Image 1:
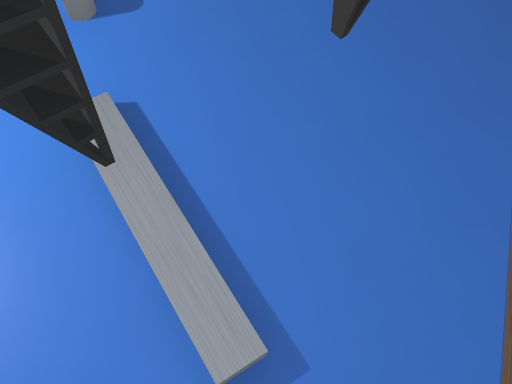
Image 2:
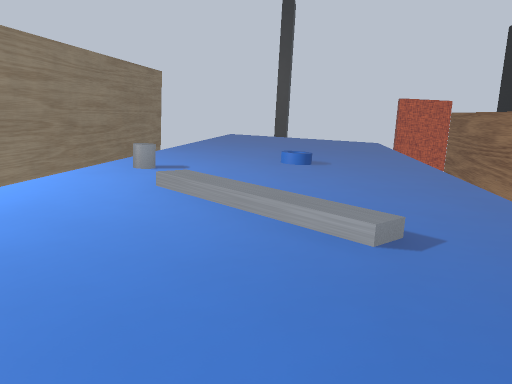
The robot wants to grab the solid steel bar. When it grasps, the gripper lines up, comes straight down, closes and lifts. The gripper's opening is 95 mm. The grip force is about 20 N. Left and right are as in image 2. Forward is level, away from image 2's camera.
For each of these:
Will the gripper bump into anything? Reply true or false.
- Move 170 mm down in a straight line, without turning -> false
